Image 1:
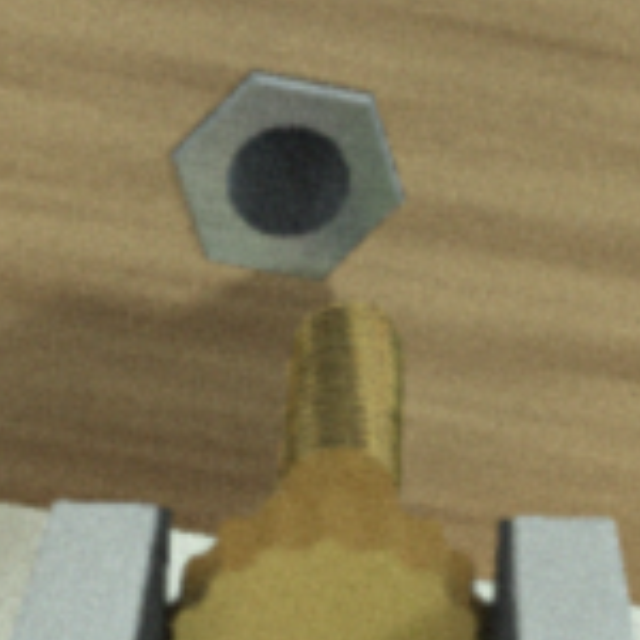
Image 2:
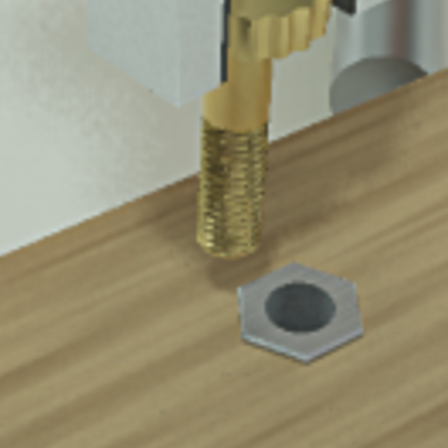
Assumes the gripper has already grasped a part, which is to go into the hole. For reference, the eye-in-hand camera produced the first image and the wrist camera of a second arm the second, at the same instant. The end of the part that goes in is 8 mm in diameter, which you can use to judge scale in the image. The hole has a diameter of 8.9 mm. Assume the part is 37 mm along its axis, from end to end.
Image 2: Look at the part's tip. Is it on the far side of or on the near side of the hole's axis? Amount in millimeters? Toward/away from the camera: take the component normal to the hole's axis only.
Far side, 2 mm
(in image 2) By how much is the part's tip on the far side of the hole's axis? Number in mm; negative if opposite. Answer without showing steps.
2
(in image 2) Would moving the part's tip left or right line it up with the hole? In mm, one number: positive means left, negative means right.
-9
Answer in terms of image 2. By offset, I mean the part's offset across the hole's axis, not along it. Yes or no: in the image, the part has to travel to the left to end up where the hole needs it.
No
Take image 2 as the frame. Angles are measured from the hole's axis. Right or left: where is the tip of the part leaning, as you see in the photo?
left
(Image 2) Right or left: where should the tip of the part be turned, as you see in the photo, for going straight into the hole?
right
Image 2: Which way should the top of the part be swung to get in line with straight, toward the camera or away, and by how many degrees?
Toward the camera, 2°
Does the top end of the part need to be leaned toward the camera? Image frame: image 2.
Yes
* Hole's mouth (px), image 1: (288, 181)
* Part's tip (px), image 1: (347, 349)
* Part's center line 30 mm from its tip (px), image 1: (329, 611)
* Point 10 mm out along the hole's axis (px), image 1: (287, 248)
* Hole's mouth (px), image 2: (300, 307)
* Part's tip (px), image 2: (229, 238)
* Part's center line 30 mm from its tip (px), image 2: (240, 28)
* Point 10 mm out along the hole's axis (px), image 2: (303, 248)
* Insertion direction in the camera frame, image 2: [-0.06, 0.70, 0.71]
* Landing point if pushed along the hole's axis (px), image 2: (228, 292)
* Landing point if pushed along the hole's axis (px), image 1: (345, 283)
